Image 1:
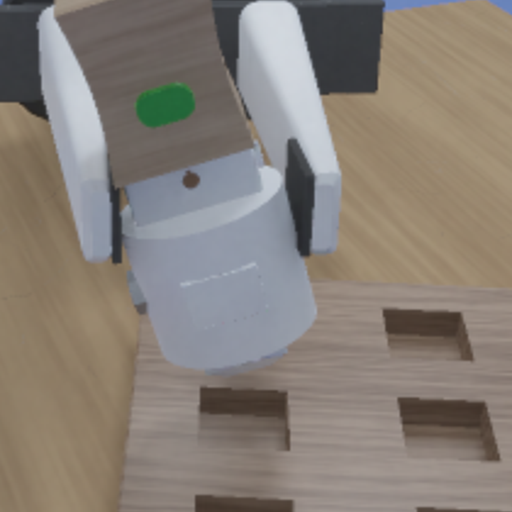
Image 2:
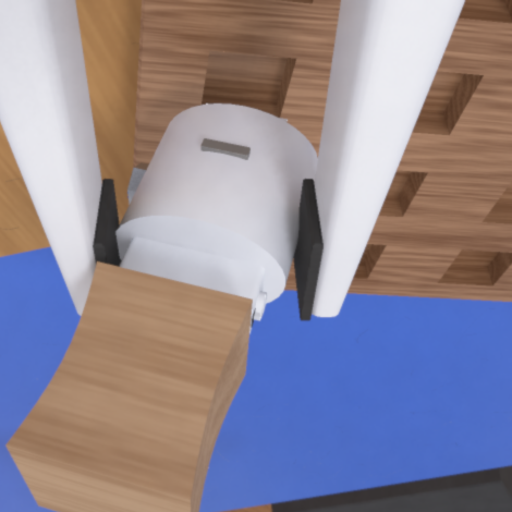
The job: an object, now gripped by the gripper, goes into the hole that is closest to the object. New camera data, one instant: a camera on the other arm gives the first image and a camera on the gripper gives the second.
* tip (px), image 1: (247, 358)
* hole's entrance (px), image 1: (243, 417)
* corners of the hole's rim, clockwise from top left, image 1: (200, 386), (287, 391), (290, 451), (197, 446)
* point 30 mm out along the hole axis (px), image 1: (254, 294)
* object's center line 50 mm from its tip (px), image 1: (175, 128)
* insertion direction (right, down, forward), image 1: [-0.02, 0.81, 0.58]
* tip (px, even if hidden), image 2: (249, 128)
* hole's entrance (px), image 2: (246, 88)
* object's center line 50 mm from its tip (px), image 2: (171, 333)
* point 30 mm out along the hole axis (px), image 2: (253, 198)
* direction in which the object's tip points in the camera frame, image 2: [0.28, -0.75, 0.59]
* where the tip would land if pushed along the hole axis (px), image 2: (246, 81)
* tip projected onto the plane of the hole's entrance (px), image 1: (243, 411)
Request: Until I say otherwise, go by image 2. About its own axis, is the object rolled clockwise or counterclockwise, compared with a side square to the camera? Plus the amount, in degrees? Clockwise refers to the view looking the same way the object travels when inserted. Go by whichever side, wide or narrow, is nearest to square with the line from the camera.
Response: counterclockwise, 13.1°
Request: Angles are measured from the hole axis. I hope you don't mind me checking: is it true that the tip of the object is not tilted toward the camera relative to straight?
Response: Yes
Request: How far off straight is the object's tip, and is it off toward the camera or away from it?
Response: 5.6°, away from the camera
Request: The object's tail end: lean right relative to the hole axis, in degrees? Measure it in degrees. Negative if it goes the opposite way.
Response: -16.9
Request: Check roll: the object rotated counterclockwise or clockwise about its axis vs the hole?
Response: counterclockwise
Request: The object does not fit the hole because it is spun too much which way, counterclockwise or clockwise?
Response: counterclockwise
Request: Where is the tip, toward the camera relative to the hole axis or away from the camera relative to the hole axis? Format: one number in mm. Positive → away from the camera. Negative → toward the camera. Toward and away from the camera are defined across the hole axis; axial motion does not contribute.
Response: -2
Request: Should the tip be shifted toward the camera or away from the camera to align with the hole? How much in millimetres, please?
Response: away, 2 mm
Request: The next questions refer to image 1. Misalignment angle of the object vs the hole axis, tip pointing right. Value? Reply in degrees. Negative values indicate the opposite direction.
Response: +17.7
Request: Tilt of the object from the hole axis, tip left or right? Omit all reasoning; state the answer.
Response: right
